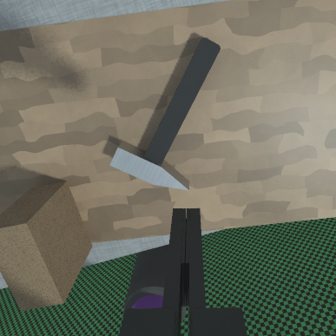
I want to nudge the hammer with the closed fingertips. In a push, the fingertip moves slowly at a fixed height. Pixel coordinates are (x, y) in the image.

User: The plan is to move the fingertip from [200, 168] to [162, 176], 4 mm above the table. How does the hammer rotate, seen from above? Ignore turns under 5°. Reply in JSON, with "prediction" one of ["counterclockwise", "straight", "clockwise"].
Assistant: {"prediction": "clockwise"}
